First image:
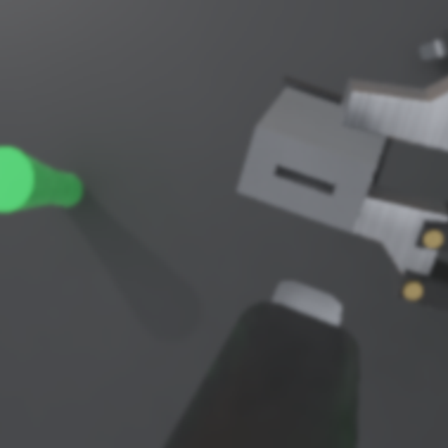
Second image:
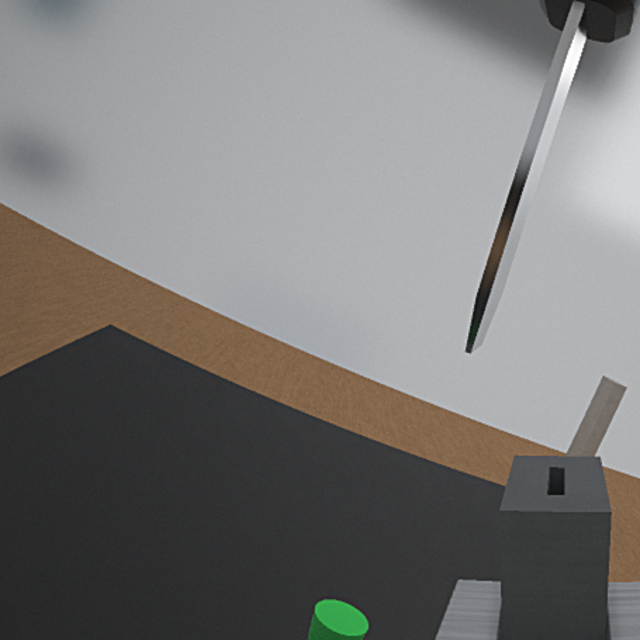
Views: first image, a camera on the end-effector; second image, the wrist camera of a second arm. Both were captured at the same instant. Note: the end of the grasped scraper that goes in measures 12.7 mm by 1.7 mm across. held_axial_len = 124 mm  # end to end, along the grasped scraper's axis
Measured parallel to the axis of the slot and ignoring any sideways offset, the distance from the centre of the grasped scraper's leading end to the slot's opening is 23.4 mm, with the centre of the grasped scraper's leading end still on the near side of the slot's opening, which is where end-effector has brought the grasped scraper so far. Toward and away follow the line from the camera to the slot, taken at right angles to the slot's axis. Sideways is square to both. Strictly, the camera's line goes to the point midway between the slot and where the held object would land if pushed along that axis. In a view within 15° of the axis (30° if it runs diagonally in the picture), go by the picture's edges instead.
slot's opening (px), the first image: (304, 180)
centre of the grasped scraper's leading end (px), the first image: (311, 290)
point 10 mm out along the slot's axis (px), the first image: (295, 197)
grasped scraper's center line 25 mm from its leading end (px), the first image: (303, 317)
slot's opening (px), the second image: (556, 480)
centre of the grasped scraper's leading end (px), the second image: (473, 348)
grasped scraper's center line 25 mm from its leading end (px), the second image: (526, 181)
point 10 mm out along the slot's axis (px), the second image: (557, 422)
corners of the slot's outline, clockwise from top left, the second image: (549, 467), (564, 467), (565, 495), (547, 495)
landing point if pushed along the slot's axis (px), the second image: (476, 500)
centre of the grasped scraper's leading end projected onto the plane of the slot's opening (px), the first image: (331, 242)

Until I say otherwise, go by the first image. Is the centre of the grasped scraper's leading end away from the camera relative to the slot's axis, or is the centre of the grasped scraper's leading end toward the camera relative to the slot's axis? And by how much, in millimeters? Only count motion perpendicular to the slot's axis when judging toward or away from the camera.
10.9 mm away

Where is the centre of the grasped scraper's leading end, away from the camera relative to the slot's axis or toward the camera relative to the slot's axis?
away

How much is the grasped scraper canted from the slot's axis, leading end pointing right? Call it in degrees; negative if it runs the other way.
-1

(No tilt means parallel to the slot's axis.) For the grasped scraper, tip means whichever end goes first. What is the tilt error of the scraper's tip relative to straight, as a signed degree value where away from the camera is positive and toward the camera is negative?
+18°

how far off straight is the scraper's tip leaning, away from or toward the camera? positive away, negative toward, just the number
+18°

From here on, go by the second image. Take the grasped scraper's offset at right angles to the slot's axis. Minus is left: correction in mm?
12.8 mm

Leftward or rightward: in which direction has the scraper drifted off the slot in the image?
Leftward

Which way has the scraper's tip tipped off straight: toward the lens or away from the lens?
Away from the lens, by 4°.
